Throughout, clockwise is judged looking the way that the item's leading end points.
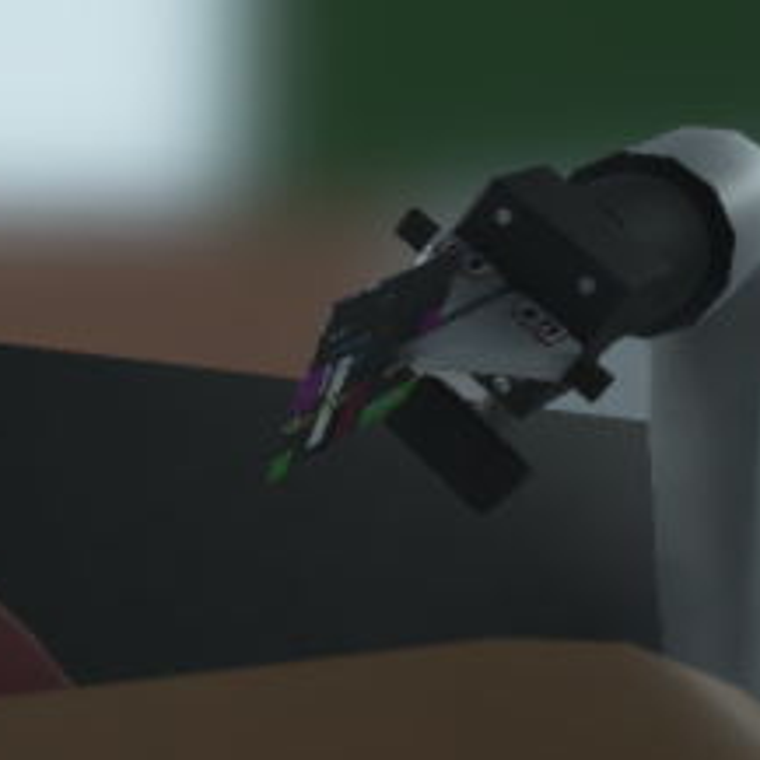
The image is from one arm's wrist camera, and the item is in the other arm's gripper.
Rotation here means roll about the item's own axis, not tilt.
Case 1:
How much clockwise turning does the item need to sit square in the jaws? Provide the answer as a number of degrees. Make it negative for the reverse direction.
-15
